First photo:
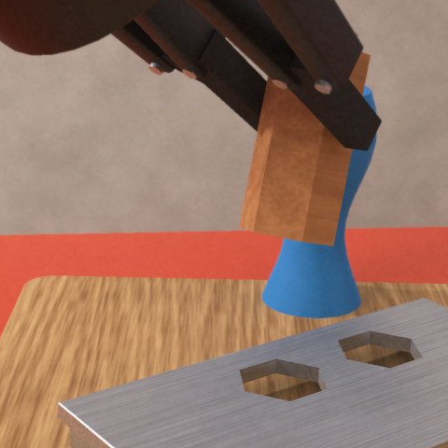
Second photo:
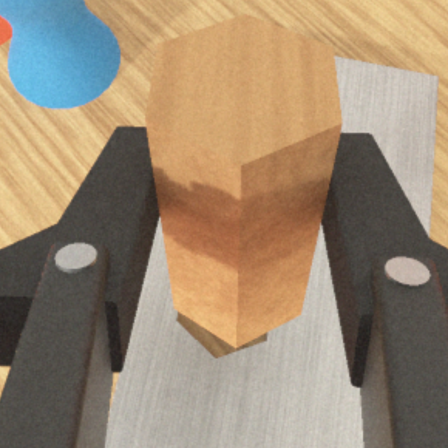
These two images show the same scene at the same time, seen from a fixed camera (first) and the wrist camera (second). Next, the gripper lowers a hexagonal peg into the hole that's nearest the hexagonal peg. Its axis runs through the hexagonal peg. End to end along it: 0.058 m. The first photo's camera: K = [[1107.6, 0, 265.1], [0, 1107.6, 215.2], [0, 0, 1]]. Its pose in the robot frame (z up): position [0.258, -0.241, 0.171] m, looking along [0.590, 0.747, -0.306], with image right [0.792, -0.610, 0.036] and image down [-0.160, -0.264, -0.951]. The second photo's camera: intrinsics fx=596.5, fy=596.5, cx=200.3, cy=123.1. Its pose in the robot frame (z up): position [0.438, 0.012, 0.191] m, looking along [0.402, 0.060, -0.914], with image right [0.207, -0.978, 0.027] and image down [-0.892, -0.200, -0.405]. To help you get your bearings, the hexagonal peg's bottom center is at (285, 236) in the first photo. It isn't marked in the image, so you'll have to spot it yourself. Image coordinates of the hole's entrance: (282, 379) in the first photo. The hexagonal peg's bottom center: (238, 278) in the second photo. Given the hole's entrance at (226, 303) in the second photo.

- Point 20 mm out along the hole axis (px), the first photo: (285, 321)
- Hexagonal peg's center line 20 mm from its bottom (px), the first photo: (298, 171)
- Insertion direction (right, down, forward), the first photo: [-0.04, 0.95, 0.31]
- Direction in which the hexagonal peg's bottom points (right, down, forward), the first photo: [-0.19, 0.98, 0.03]
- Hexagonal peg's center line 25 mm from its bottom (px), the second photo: (239, 212)
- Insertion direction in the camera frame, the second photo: [-0.03, 0.41, 0.91]
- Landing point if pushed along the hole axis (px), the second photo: (223, 306)
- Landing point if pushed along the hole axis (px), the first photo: (279, 379)

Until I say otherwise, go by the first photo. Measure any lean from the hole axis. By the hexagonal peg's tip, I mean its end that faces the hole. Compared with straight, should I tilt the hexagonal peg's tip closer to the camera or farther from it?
Farther from the camera.

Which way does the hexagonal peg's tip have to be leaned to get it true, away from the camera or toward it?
Away

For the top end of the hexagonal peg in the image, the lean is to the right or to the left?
right

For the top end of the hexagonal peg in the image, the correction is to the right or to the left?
left

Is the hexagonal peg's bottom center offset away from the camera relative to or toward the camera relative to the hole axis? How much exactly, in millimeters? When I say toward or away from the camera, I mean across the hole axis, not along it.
Toward, 0.2 mm

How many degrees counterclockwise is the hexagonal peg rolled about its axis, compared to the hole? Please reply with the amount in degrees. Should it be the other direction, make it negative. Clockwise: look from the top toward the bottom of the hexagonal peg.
8.1

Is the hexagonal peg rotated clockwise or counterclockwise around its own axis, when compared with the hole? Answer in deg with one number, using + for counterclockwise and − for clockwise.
8.1
